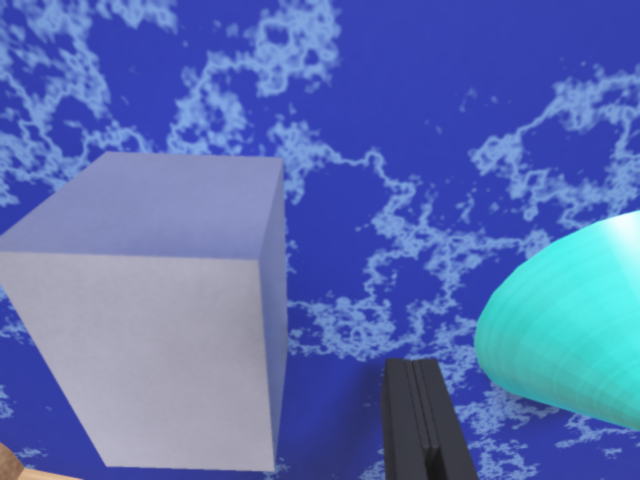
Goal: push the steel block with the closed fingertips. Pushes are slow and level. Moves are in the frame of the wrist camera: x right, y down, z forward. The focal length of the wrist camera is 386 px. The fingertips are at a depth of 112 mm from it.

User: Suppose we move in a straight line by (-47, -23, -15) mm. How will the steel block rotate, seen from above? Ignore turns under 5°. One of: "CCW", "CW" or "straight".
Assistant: straight
